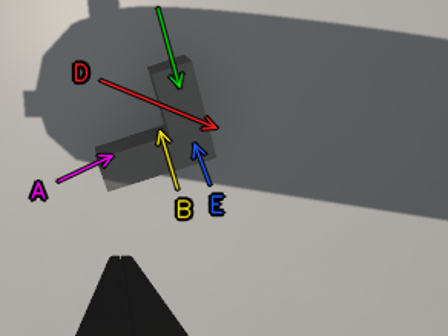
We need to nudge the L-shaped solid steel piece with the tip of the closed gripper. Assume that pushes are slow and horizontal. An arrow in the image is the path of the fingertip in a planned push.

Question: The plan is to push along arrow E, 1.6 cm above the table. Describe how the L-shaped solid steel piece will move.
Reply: It slides, and turns counterclockwise by about 15° (seen from above).
